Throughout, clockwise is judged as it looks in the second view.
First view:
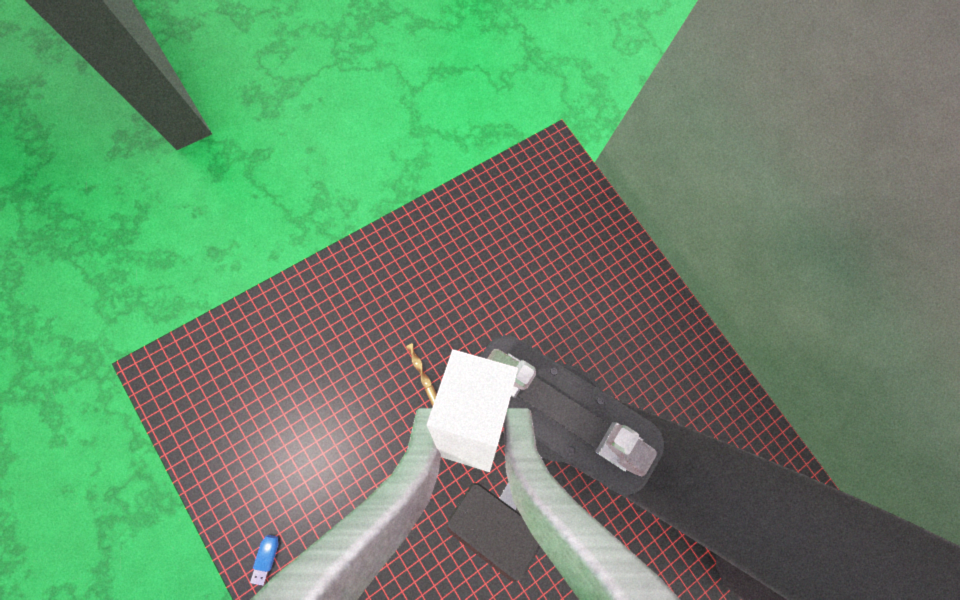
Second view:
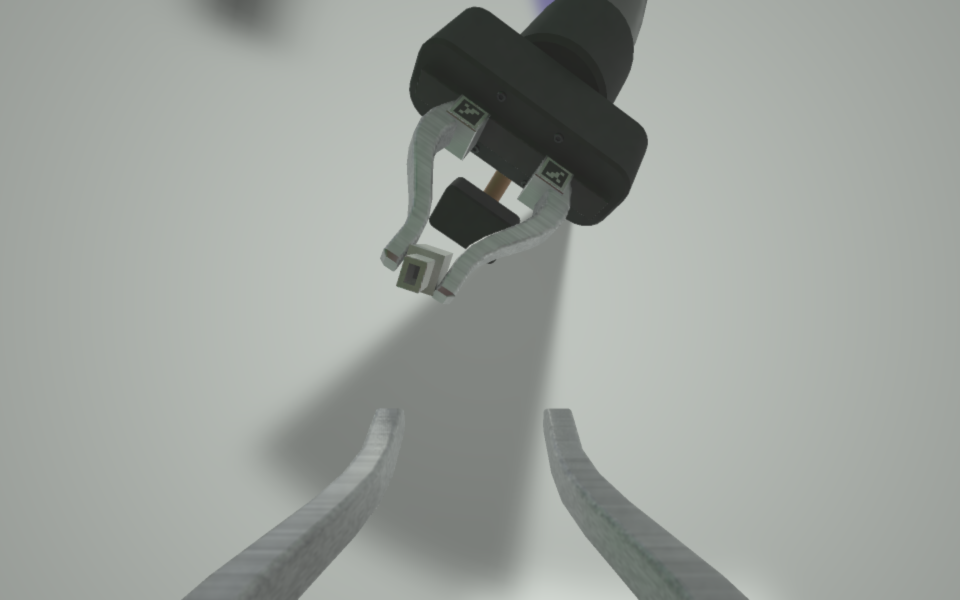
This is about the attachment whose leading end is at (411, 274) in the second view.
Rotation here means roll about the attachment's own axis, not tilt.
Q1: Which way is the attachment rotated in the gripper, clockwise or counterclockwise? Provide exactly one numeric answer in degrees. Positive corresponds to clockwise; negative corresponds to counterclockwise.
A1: -16
